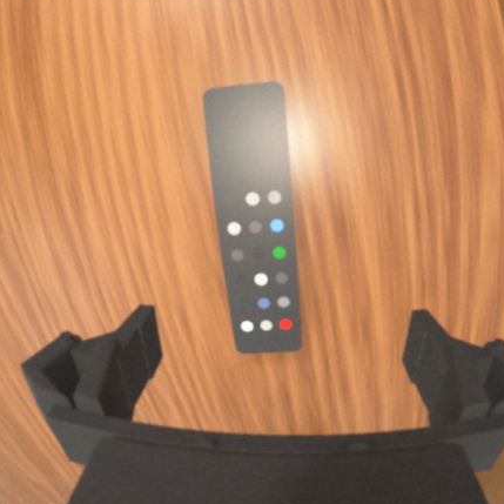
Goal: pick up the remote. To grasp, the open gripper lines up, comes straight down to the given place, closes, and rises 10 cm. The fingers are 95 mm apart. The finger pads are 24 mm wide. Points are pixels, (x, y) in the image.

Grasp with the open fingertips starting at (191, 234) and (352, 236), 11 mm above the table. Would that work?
Yes
